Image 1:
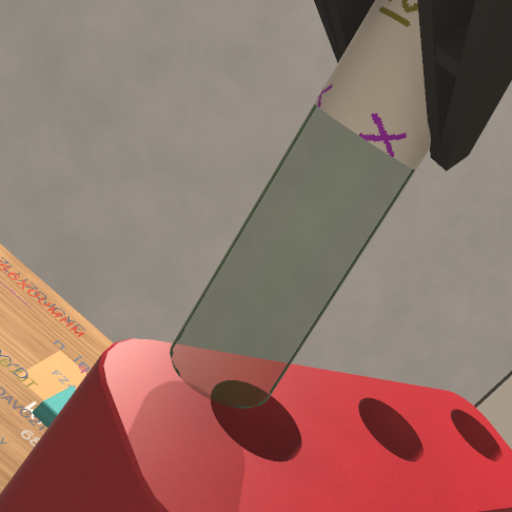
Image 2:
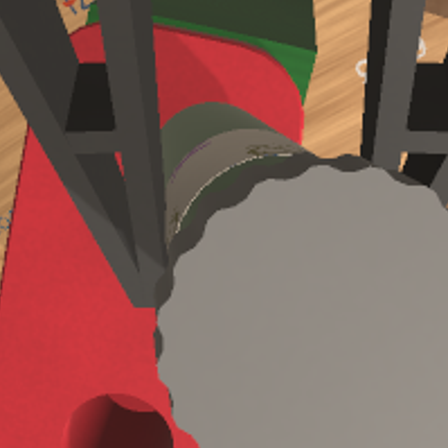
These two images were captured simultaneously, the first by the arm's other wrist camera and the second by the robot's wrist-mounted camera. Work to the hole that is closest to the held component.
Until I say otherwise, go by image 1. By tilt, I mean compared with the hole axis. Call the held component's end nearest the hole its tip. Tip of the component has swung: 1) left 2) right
2
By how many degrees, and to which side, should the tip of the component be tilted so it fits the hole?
7° to the left
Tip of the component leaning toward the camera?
Yes
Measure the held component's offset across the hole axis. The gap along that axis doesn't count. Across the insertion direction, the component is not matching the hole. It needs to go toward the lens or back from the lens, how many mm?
Back from the lens, 3.3 mm.
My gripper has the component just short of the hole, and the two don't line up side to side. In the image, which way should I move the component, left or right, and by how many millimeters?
Right, 8.4 mm
